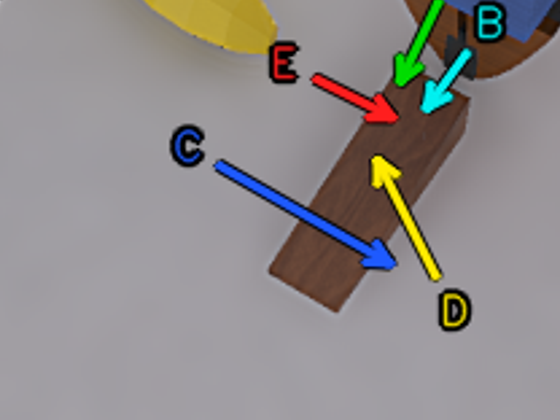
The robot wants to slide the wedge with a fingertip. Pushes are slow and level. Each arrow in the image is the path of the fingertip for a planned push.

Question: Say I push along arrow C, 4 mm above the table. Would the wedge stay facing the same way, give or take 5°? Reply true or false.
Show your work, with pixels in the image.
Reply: The push goes from (219, 165) to (389, 263).
In the image, it goes mostly right.
The center of mass is at (386, 167). Projected to the push's height, it's at (385, 172).
The push's line passes below the center of mass.
Pushing right, below the center of mass, turns it counterclockwise.
Answer: false
